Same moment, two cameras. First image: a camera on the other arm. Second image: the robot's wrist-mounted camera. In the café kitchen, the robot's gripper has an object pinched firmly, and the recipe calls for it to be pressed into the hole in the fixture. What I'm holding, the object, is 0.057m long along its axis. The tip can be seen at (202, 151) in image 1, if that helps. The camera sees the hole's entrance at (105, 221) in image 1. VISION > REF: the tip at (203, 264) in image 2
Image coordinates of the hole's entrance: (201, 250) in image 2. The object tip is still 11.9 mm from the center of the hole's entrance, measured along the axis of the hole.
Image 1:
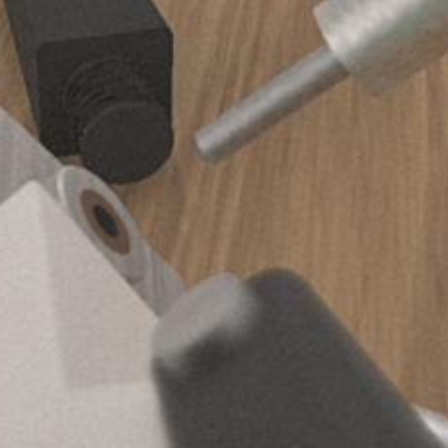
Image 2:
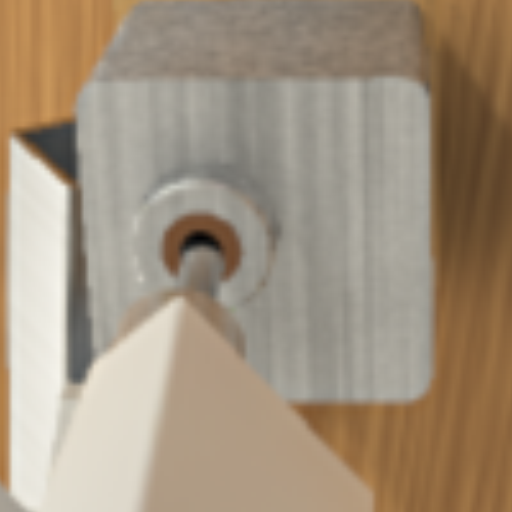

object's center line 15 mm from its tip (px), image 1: (321, 70)
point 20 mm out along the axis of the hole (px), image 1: (259, 116)
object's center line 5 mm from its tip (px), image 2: (197, 286)
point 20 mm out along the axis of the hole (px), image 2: (177, 335)
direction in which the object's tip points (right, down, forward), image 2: [0.00, -0.28, 0.96]
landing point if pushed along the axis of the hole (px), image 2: (216, 218)
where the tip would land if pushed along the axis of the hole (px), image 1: (114, 211)
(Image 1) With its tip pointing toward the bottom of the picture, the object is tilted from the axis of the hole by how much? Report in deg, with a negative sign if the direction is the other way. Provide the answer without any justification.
0
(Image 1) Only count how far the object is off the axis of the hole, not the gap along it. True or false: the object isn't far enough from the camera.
False
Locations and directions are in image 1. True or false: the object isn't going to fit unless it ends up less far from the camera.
True
